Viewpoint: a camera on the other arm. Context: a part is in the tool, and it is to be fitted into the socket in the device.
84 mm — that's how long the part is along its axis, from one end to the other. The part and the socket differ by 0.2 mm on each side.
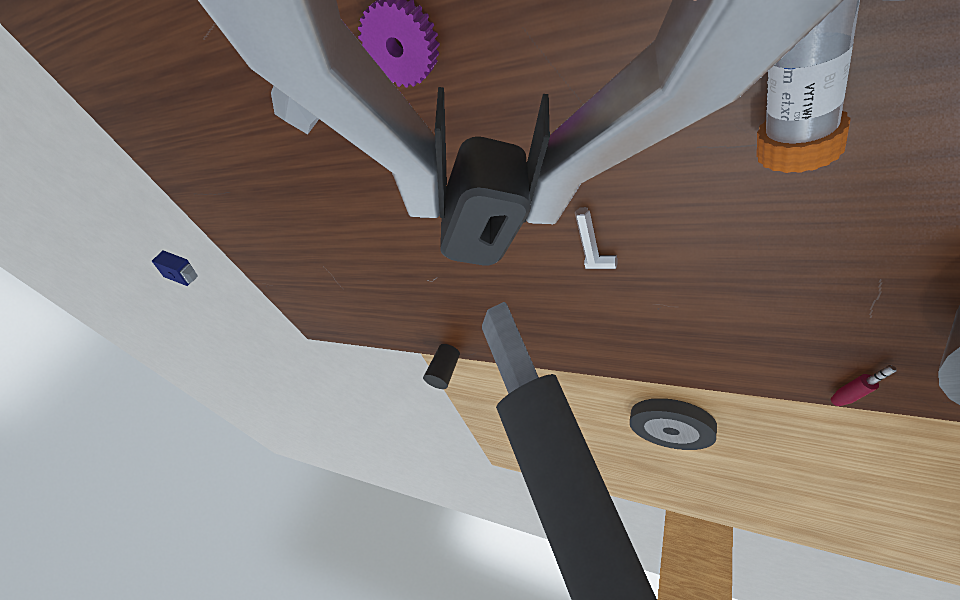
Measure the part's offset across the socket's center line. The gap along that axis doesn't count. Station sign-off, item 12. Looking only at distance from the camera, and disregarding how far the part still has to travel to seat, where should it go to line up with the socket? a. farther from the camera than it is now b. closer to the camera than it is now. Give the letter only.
a
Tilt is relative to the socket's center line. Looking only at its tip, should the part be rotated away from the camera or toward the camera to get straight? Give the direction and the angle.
Away from the camera, 9°
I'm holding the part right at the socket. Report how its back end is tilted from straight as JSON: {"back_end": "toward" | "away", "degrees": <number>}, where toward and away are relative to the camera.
{"back_end": "away", "degrees": 9}
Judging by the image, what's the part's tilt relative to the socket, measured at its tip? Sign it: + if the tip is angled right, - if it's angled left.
-20°
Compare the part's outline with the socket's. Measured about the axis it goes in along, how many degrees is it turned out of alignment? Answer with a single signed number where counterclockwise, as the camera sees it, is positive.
+11 degrees
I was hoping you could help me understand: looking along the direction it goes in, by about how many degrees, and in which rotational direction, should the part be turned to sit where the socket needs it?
11° clockwise
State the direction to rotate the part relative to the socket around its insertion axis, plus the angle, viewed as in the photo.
clockwise, 11°
